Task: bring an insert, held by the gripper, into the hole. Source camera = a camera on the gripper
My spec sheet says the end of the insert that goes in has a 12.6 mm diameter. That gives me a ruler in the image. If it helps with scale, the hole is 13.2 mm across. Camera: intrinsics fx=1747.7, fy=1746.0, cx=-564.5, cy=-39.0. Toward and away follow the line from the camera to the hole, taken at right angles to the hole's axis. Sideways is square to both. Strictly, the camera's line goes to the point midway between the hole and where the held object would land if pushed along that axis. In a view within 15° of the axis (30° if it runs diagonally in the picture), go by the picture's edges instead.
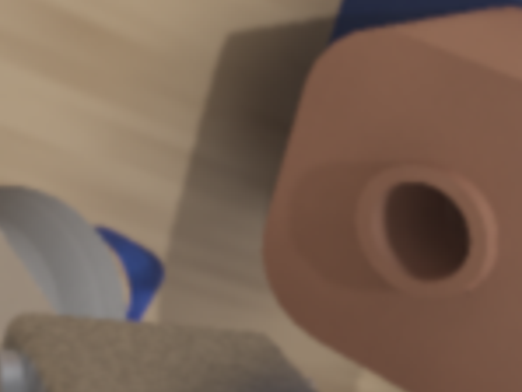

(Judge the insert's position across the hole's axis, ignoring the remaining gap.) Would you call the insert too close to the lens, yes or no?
No
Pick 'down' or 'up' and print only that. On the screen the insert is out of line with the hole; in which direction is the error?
up
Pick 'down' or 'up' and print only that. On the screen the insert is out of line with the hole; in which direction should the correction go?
down
